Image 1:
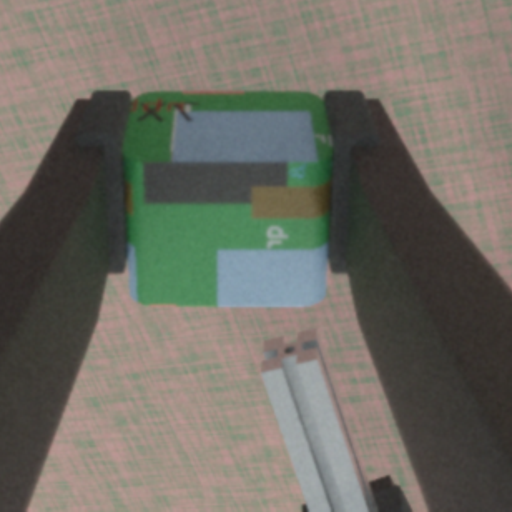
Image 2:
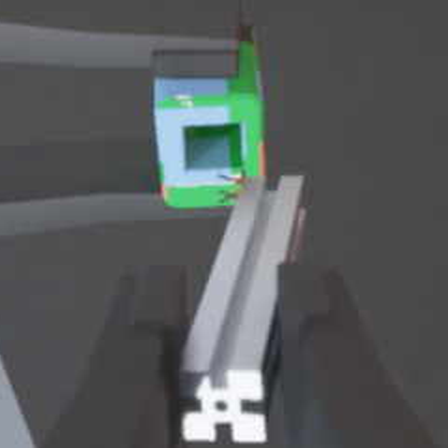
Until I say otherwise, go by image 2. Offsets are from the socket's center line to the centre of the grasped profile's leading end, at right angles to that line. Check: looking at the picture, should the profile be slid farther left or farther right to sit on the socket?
Farther left
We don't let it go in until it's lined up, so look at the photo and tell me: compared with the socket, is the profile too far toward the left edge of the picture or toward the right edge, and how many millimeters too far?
Toward the right edge, 11 mm
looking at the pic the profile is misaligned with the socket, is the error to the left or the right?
to the right
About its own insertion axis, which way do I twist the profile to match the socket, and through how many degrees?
Clockwise, through 3.7 degrees.
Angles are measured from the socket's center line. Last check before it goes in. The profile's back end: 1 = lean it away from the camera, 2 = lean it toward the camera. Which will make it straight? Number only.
1
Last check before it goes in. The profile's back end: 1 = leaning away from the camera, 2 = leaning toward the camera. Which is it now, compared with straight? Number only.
2
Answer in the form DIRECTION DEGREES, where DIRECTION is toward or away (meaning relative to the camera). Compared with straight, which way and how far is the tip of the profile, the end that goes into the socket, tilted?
away 18.9
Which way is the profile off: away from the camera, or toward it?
toward
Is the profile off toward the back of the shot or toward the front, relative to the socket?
Toward the front
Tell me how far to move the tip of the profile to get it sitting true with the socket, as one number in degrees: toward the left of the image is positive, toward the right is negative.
10.0°
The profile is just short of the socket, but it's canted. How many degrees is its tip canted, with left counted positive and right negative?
-10.0°
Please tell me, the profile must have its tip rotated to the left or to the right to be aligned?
To the left.
